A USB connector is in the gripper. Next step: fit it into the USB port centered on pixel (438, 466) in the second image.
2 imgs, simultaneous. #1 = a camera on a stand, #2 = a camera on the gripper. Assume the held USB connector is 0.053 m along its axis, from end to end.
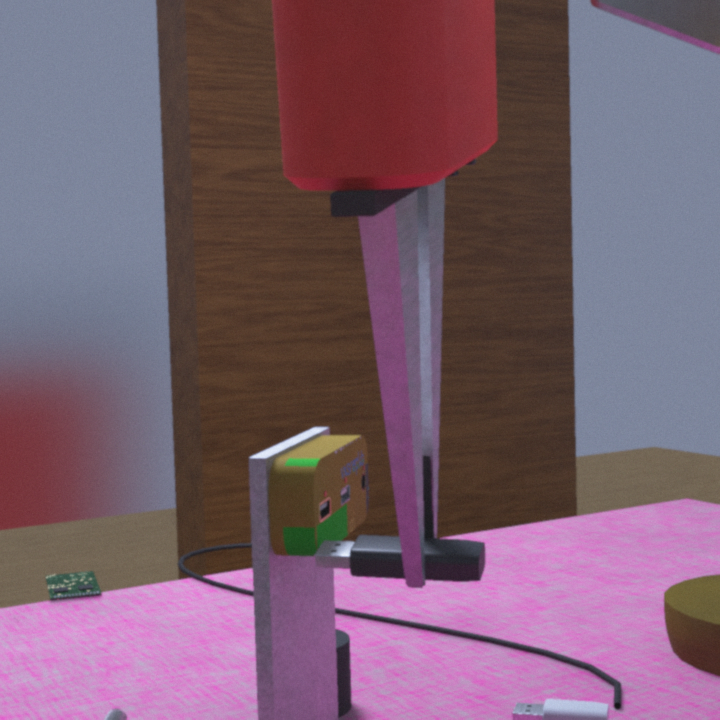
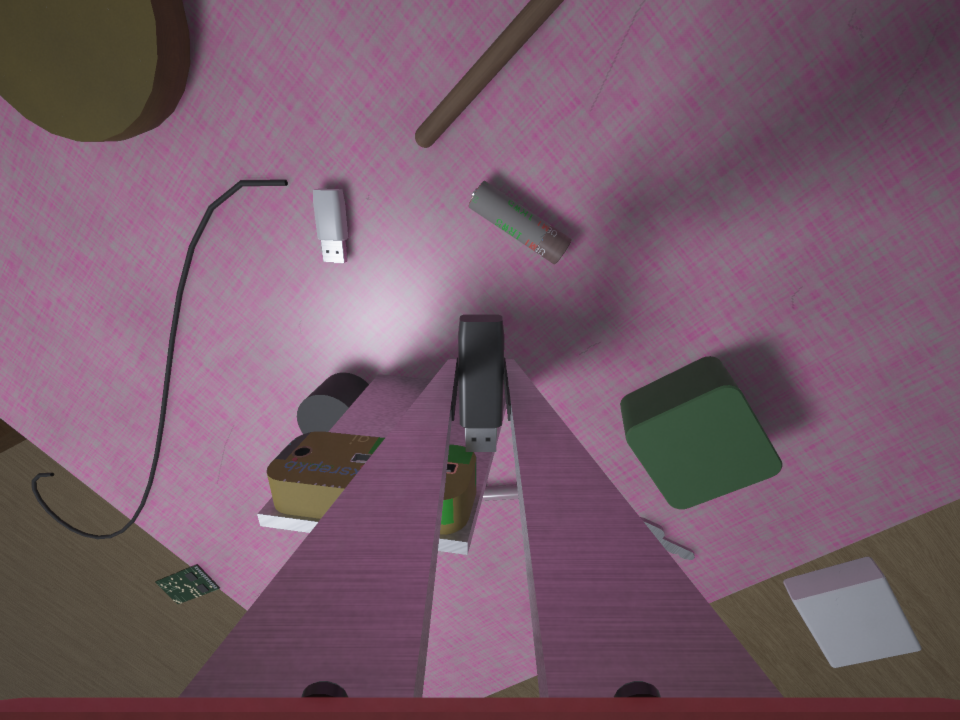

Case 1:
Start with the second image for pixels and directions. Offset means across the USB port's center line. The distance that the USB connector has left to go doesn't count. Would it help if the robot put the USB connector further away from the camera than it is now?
No

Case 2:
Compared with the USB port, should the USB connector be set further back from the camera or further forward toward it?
Further forward

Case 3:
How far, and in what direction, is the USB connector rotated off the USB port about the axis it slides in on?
10 degrees counterclockwise

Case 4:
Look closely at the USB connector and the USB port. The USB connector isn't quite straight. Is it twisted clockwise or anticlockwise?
anticlockwise

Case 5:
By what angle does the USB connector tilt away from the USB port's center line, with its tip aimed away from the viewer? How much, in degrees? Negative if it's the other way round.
-1
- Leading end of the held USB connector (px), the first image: (319, 553)
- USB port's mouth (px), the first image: (325, 509)
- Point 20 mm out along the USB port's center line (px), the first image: (383, 510)
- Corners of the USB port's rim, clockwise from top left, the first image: (319, 505), (329, 498), (330, 513), (320, 520)
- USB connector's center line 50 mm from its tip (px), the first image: (472, 561)
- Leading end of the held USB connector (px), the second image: (481, 449)
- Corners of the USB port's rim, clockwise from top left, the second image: (424, 461), (456, 464), (453, 472), (420, 469)
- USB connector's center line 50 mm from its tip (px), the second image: (481, 327)
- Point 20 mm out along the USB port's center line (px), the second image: (436, 420)
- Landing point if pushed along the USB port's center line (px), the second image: (481, 452)
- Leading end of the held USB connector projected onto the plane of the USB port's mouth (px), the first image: (314, 553)
